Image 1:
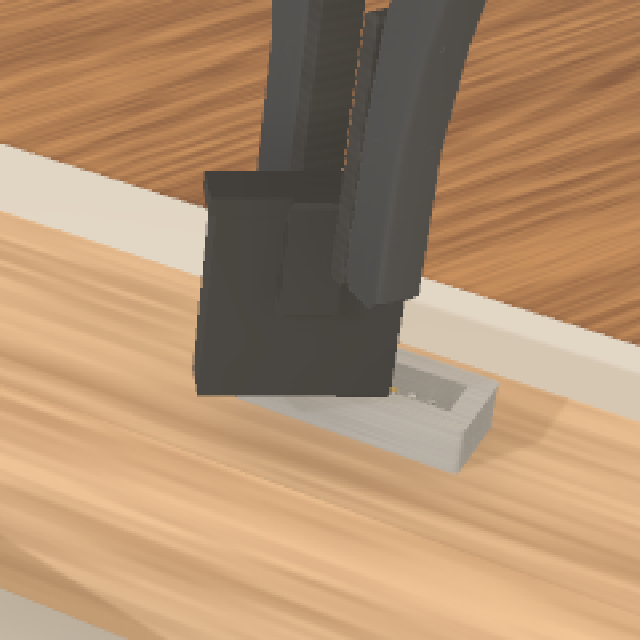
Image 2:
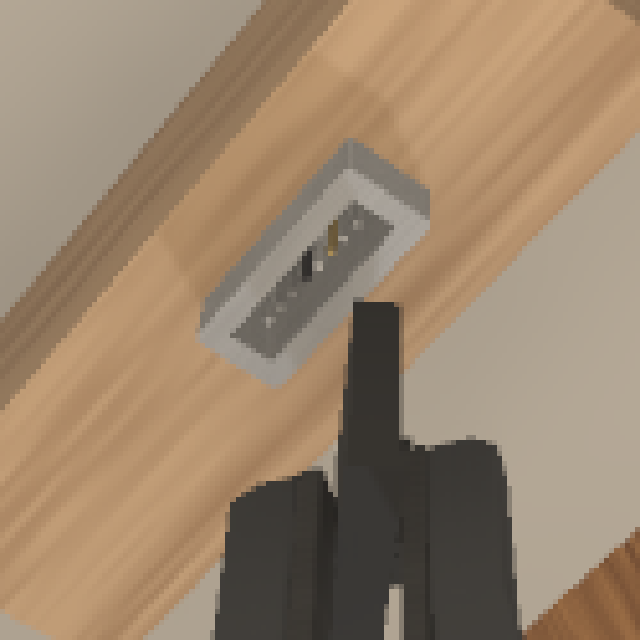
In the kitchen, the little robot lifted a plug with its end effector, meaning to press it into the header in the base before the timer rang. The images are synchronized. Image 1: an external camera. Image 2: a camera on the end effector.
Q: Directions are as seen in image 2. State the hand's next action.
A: Twist the plug 32.0 degrees clockwise, as seen from its tail end. Move the plug 5.9 mm left and 9.3 mm closer to the camera. Then slide it straight in.
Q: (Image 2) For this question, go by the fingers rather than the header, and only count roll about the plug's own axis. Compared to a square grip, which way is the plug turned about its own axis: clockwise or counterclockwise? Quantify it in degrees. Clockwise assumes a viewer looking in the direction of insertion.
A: 21.5 degrees clockwise
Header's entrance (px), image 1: (367, 368)
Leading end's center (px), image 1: (290, 384)
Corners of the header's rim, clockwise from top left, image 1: (289, 326), (467, 386), (449, 411), (269, 350)
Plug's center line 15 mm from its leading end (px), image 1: (305, 260)
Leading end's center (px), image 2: (368, 381)
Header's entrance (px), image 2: (311, 282)
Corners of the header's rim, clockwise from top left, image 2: (353, 199), (396, 227), (271, 361), (229, 335)
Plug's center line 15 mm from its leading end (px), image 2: (365, 489)
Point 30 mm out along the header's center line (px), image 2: (293, 505)
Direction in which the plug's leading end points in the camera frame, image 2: [-0.01, -0.47, 0.88]
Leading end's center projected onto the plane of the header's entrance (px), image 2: (368, 365)
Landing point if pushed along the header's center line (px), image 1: (287, 404)
